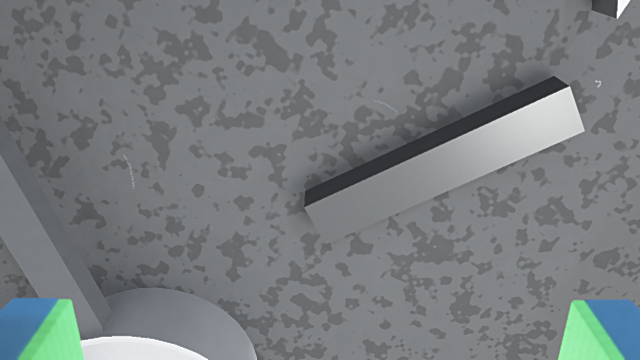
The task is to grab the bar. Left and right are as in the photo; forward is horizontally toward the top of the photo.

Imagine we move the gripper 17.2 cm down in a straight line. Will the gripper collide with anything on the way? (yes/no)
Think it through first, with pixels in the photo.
Path of the gripper's tip: [321, 333] to [321, 91]
Height above the table: 19.2 cm to 2.0 cm
Nothing is in the way.
Answer: no
